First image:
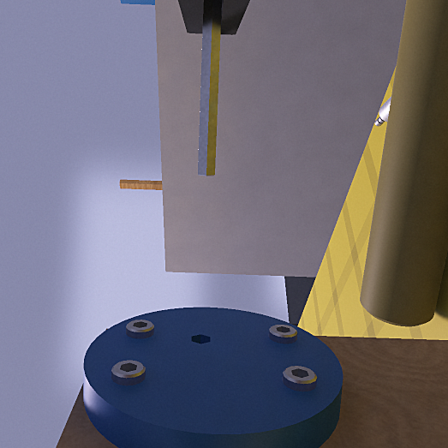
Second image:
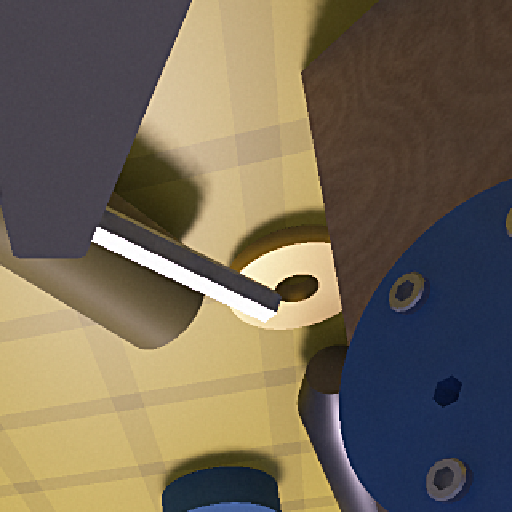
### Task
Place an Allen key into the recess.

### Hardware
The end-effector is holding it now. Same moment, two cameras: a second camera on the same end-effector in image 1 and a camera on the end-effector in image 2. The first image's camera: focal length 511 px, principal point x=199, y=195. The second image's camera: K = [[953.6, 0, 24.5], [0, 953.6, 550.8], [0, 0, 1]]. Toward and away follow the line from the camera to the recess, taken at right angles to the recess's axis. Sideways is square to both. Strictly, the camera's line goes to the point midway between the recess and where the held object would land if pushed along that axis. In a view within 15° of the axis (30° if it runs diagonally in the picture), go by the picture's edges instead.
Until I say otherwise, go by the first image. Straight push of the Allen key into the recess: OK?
Yes. It's lined up and straight, so guide it straight in.

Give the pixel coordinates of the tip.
x=206, y=175

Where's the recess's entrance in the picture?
x=200, y=339

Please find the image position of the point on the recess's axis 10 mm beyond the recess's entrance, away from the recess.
x=202, y=297

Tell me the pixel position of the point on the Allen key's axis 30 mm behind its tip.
x=211, y=31

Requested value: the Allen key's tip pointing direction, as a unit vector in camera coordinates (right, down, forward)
[-0.03, 0.99, 0.16]

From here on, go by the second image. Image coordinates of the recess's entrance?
x=447, y=391

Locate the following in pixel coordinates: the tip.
x=270, y=306

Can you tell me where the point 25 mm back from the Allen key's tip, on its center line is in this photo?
x=119, y=233

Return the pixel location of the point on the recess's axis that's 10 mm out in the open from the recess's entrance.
x=405, y=370

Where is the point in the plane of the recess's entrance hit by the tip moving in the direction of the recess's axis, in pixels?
x=447, y=393

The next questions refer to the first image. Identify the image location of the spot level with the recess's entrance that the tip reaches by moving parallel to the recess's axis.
x=199, y=338

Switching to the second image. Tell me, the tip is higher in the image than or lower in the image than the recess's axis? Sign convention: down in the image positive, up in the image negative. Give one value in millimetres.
0

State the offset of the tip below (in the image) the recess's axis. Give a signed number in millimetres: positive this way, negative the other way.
0
